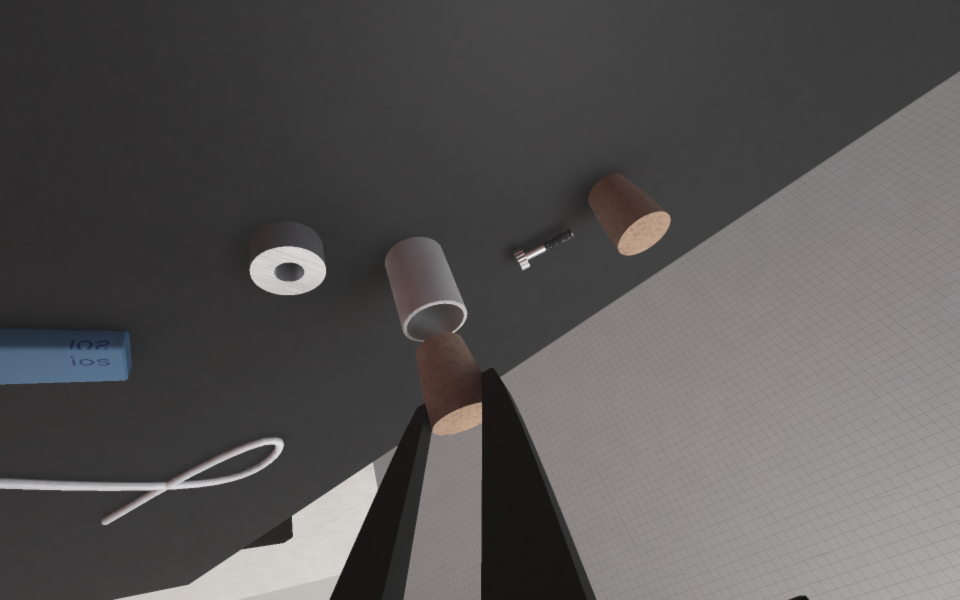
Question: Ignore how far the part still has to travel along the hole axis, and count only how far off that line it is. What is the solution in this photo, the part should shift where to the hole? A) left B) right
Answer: B

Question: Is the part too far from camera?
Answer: Yes

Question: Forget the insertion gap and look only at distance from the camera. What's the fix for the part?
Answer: Move it toward the camera.

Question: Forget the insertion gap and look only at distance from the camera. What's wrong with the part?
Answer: Too far from the camera.
